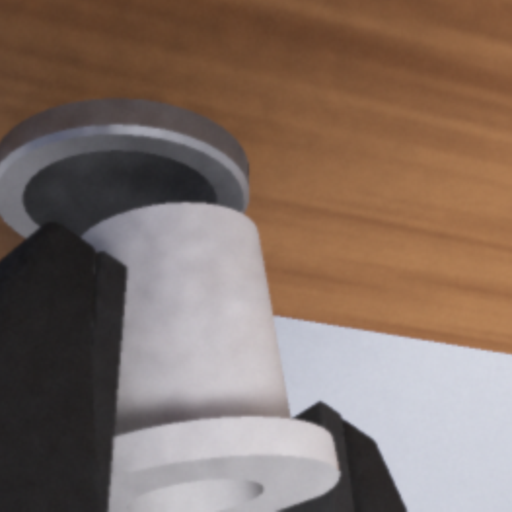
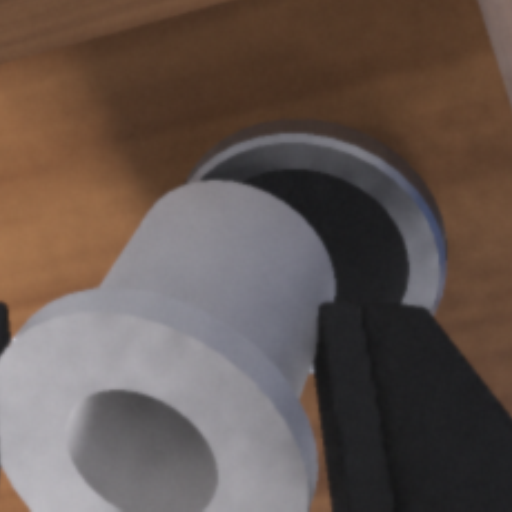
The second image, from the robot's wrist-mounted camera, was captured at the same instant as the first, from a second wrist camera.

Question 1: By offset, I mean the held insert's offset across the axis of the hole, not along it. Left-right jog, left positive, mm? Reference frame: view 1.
3 mm

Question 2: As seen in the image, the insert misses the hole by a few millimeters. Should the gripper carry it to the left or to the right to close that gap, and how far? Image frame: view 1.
To the left, 3 mm

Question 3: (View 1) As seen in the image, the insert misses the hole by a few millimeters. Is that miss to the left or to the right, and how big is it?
To the right, 3 mm

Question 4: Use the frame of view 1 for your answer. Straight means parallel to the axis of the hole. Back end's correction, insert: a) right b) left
b

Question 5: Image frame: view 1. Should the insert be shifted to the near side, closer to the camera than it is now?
Yes

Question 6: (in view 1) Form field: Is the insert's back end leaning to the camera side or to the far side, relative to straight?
The back end leans 2.4° to the far side.
